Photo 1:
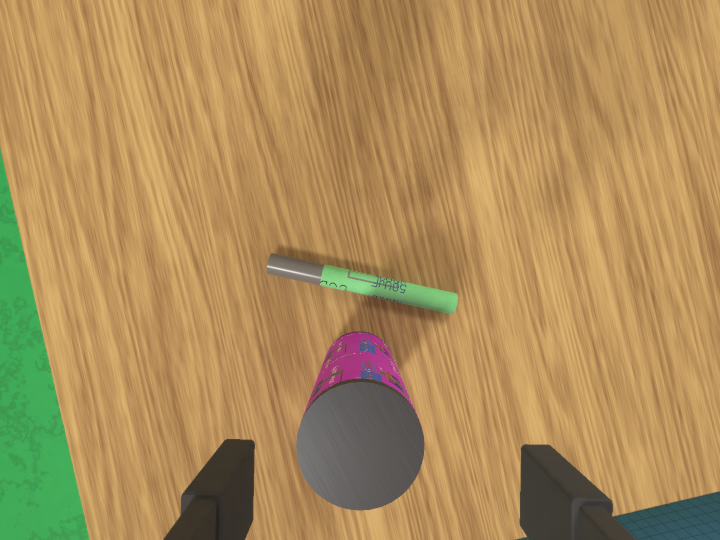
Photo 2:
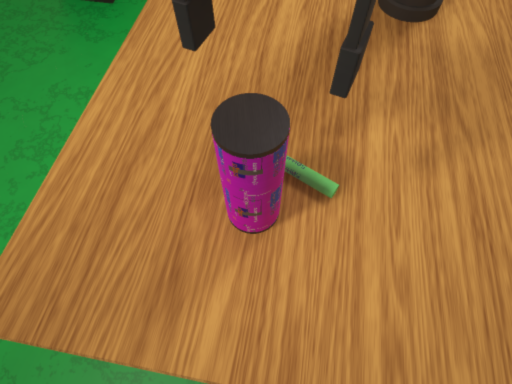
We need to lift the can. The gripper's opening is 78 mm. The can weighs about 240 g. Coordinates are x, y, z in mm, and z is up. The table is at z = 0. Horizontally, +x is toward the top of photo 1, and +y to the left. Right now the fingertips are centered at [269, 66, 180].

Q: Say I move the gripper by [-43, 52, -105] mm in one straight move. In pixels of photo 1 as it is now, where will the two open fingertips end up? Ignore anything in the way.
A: [212, 456] and [350, 458]

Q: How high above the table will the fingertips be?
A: 75 mm

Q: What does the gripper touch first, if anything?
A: The can

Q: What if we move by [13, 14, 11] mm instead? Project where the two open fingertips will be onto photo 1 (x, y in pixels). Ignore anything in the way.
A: [191, 454] and [485, 459]

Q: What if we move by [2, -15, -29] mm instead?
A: [317, 432] and [528, 435]

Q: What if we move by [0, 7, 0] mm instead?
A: [229, 481] and [495, 485]

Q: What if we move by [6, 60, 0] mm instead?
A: [49, 461] and [316, 465]

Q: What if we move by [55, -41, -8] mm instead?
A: [392, 292] and [638, 297]

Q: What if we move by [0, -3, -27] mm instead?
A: [281, 440] and [495, 444]

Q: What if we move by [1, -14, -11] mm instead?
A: [308, 458] and [550, 462]
